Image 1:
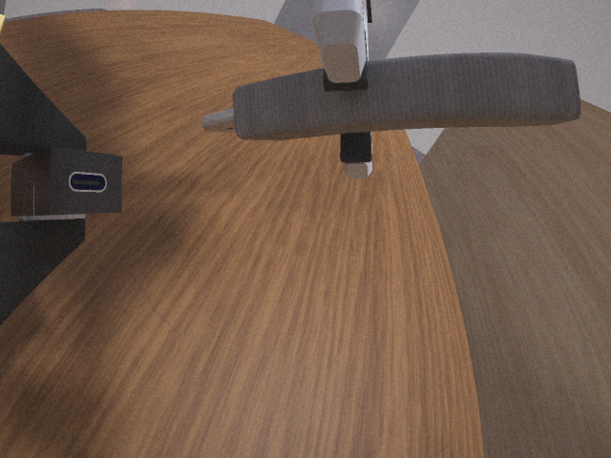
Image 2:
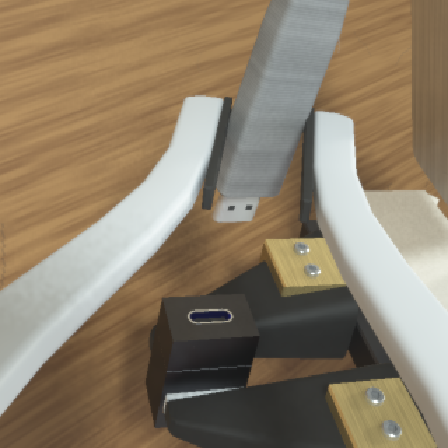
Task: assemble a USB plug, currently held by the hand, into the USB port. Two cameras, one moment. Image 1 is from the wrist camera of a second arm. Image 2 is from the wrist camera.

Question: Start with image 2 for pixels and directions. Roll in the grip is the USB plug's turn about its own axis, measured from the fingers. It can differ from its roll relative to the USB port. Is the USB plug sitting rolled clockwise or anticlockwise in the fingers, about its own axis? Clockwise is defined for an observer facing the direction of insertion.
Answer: Anticlockwise

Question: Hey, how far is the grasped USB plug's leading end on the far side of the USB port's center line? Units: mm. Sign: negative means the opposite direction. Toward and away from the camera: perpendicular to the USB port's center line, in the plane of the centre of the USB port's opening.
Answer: -7.5

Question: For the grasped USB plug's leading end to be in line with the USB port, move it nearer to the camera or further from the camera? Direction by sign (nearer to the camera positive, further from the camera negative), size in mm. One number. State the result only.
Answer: -7.5

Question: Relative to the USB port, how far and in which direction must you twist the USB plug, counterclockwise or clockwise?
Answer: Twist it 9.8° clockwise.

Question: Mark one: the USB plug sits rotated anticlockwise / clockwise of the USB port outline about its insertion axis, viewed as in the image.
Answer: anticlockwise

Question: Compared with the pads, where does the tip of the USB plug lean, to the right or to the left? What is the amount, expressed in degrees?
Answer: 11.4 degrees left

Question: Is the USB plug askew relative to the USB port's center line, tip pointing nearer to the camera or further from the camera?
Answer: Nearer

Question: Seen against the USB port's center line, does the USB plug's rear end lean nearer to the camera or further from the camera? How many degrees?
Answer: 2.3 degrees further
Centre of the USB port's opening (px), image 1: (88, 182)
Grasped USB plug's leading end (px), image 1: (219, 124)
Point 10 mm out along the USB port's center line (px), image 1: (117, 177)
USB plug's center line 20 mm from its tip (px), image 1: (349, 102)
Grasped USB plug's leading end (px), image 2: (232, 218)
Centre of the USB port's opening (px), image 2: (210, 316)
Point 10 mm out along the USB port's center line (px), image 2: (219, 278)
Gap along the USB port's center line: 29.9 mm
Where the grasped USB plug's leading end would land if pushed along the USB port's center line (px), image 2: (203, 342)
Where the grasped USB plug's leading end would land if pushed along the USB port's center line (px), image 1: (101, 149)

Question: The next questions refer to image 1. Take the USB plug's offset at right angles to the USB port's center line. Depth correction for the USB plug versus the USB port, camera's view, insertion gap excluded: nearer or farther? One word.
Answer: nearer

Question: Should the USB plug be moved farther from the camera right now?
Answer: No

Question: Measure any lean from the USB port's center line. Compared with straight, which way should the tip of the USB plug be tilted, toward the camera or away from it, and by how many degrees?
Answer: Toward the camera, 6.2°

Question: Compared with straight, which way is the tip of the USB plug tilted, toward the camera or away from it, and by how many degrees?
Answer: Away from the camera, 6.2°

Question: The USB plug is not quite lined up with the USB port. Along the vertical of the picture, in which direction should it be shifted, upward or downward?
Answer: Downward
